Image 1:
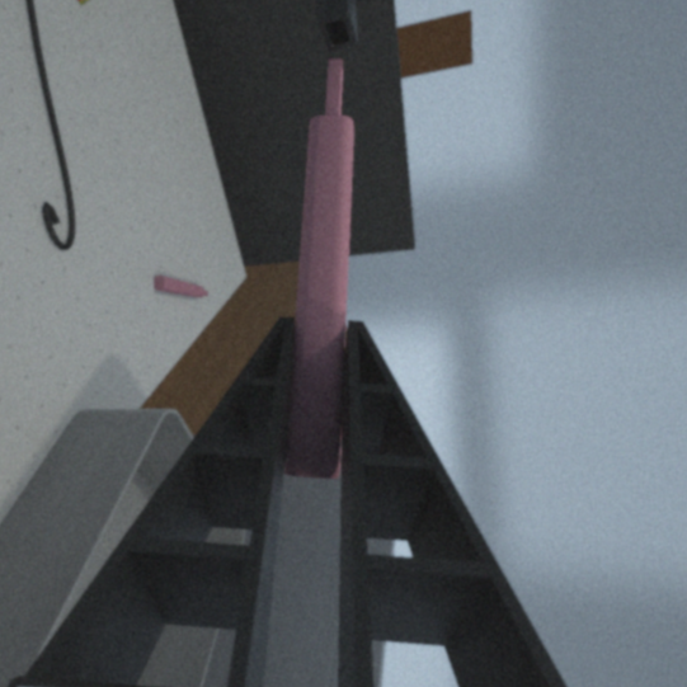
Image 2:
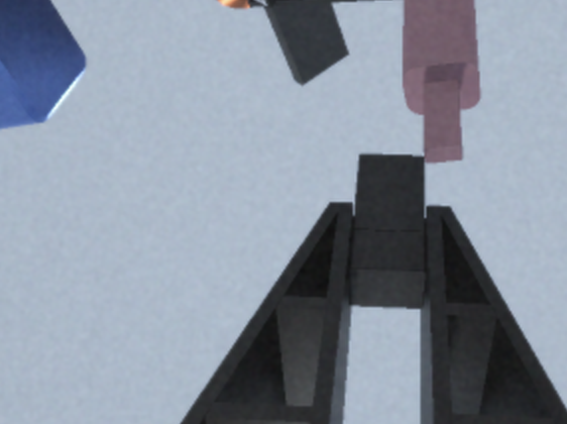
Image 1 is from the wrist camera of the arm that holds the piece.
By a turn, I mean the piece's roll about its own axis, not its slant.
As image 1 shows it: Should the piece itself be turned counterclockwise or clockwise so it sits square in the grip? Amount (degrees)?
clockwise, 5°
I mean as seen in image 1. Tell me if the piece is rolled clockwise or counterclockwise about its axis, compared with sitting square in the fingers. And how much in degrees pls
counterclockwise, 5°
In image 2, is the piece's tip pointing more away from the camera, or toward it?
toward
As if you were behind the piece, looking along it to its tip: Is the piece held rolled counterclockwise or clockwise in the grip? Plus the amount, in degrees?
counterclockwise, 5°
